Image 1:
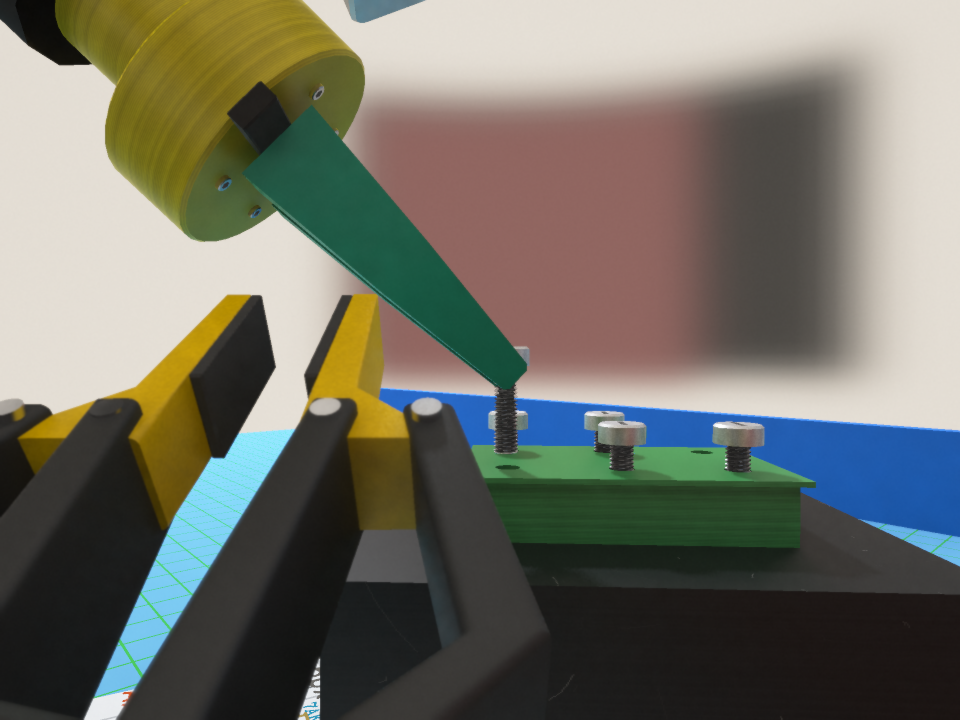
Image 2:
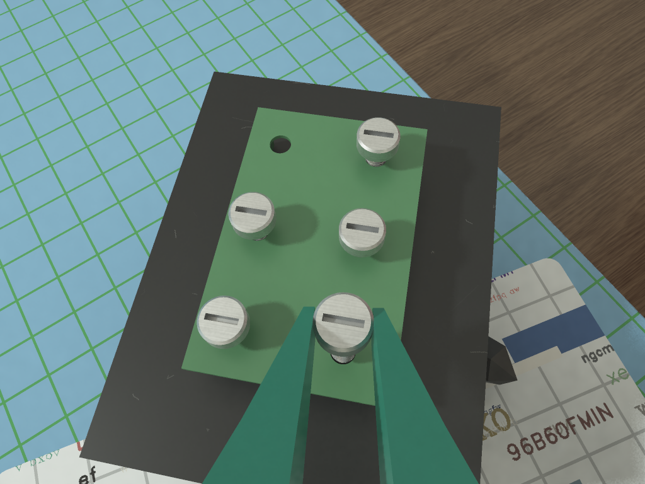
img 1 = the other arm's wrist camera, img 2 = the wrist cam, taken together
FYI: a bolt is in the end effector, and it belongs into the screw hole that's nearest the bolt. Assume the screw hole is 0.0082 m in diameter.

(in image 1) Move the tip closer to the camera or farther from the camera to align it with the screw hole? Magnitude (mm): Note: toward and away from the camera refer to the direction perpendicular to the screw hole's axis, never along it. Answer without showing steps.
farther, 0.2 mm

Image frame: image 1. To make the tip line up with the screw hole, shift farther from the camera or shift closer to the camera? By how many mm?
farther, 0.2 mm

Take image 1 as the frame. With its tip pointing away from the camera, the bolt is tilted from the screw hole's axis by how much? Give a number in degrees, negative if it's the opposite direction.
-0.3

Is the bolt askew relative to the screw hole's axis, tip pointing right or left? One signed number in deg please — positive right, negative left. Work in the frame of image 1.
-0.1
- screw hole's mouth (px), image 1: (507, 467)
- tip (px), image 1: (505, 452)
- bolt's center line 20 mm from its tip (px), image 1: (505, 391)
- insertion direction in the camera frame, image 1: [0.00, 1.00, 0.00]
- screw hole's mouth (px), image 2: (343, 351)
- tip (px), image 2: (343, 350)
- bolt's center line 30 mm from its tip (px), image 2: (343, 325)
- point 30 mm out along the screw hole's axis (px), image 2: (343, 327)
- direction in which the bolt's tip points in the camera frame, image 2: [0.04, 0.41, 0.91]
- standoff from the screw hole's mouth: 4.8 mm
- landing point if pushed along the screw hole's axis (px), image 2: (343, 353)
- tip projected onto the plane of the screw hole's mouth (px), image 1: (505, 467)
